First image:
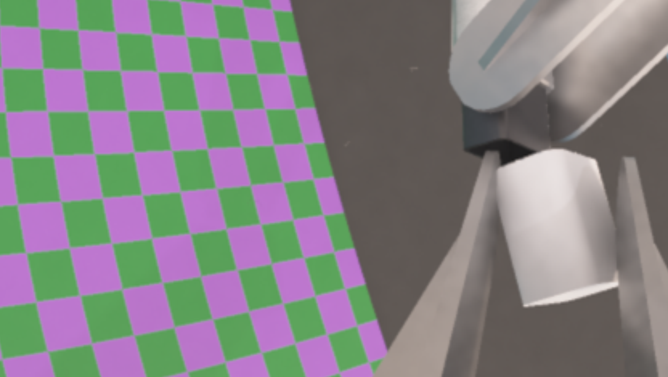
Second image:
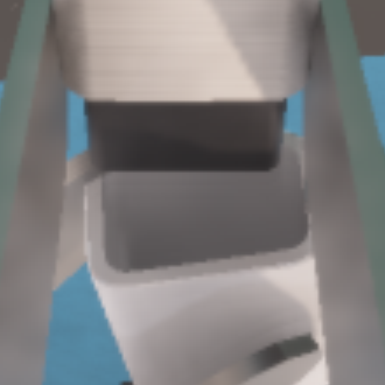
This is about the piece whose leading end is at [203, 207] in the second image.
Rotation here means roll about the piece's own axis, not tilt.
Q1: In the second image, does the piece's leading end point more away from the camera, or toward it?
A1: toward
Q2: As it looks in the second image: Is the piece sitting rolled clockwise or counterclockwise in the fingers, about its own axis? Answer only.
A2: clockwise
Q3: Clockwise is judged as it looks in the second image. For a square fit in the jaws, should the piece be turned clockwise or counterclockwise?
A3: counterclockwise
